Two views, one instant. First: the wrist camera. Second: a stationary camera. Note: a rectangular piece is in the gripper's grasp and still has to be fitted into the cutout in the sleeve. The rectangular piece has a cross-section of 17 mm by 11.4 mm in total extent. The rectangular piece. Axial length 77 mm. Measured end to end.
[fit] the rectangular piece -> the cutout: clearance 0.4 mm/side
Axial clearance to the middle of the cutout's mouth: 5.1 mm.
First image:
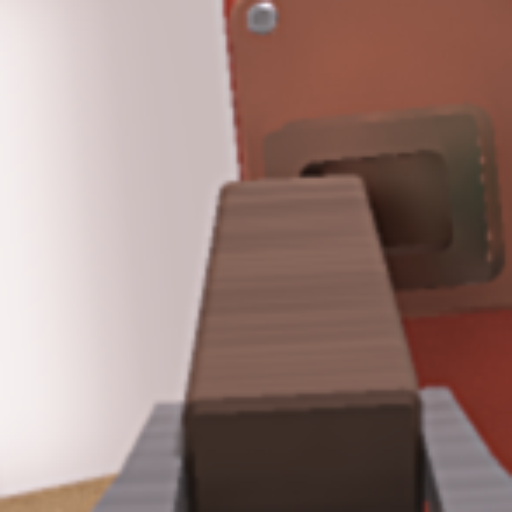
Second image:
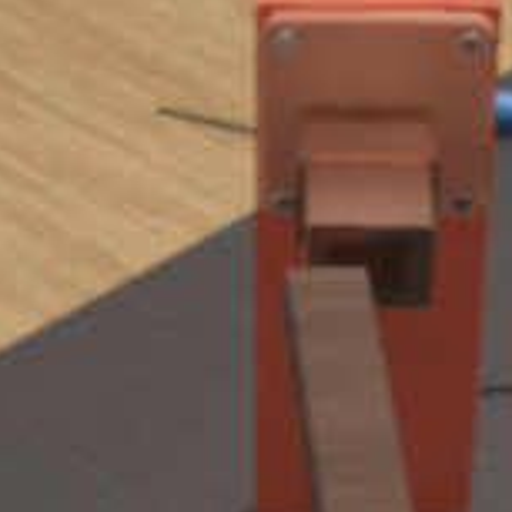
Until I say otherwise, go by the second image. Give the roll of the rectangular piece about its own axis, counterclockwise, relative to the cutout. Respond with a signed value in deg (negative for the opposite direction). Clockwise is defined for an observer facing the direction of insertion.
-3

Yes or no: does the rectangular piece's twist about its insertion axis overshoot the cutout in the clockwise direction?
Yes

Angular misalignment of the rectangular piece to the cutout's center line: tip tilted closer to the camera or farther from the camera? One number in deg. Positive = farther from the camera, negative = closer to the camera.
-12

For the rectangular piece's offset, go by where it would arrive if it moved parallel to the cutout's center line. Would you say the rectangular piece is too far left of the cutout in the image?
Yes

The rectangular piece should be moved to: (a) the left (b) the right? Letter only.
b

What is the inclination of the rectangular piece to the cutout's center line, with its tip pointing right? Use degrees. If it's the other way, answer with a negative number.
-6

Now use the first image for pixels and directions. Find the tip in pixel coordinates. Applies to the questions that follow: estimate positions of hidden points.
(293, 224)

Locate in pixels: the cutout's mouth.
(376, 206)

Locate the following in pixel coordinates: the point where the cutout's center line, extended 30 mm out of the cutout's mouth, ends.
(355, 216)

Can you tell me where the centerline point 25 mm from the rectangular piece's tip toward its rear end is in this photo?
(295, 279)

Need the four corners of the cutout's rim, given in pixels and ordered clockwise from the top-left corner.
(298, 163), (445, 149), (454, 250), (307, 263)

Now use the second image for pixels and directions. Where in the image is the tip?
(323, 284)

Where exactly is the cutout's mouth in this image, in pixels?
(369, 266)

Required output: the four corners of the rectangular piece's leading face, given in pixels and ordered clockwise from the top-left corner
(287, 269), (362, 267), (358, 300), (283, 302)

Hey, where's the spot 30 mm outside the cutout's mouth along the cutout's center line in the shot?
(374, 355)

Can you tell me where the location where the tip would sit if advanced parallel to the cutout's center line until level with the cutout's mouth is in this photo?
(322, 270)

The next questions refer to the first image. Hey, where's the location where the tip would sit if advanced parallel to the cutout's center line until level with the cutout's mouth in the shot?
(298, 222)
